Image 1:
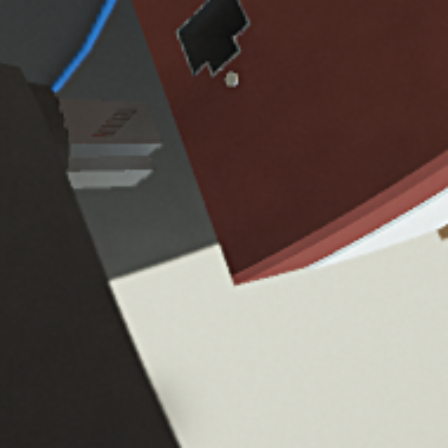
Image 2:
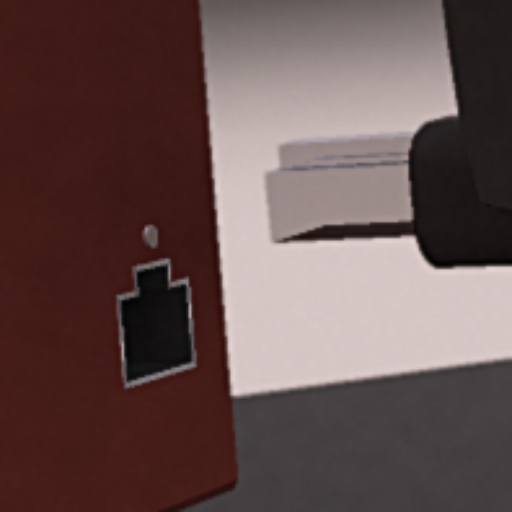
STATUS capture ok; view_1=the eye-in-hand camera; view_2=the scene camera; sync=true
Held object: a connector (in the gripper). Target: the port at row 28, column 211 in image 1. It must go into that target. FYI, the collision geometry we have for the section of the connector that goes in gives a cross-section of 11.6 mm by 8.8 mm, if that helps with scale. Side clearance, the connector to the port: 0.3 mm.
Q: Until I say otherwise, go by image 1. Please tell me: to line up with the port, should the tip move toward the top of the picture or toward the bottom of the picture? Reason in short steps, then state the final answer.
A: Tip at (133, 143), port at (211, 28)
Gap along the axis ≈ 7.1 mm
Pushed straight in, it lands at (171, 143)
Its miss has a component of 117.3 px toward the bottom of the picture
Scale that way ≈ 6.84 px/mm
Offset = 117.3 / 6.84 = 17.1 mm
Final answer: up

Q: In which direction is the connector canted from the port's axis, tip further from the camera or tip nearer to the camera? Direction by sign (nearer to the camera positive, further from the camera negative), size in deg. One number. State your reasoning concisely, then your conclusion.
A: Tip at (133, 143)
10 mm back along its center line: (74, 143)
If it were straight, that would be at (74, 143)
The difference has a component of 0.0 px further from the camera
At about 4.03 px/mm, that's 0.0 / 4.03 = 0.0 mm
Its rear end leans asin(0.0 / 10) = 0° that way
Final answer: 0

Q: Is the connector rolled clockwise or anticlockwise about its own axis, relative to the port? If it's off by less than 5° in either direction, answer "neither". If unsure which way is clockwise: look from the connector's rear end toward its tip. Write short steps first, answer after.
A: Across its tip, its midline runs from (124, 117) to (143, 170)
Matched to the port, that would run from (125, 117) to (142, 171)
So it's rolled about 2° anticlockwise
Final answer: neither

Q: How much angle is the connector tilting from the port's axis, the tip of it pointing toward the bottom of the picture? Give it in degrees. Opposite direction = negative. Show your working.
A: Tip at (133, 143)
10 mm back along its center line: (74, 143)
If it were straight, that would be at (74, 143)
The difference has a component of 0.0 px toward the top of the picture
At about 7.34 px/mm, that's 0.0 / 7.34 = 0.0 mm
Its rear end leans asin(0.0 / 10) = 0° that way
Final answer: 0

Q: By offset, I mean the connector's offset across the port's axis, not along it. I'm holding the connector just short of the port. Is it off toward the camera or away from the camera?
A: It's off away from the camera.

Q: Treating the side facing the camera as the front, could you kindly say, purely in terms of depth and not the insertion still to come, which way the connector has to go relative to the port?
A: Toward the front

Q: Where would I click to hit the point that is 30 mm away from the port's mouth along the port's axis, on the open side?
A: (22, 2)

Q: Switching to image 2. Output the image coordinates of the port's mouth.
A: (156, 332)

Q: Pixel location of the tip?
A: (293, 199)

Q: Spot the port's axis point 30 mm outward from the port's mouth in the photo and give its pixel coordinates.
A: (461, 322)

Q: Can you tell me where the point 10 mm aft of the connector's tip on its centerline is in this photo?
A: (389, 194)

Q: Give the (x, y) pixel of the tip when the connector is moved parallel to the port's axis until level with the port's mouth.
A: (227, 202)
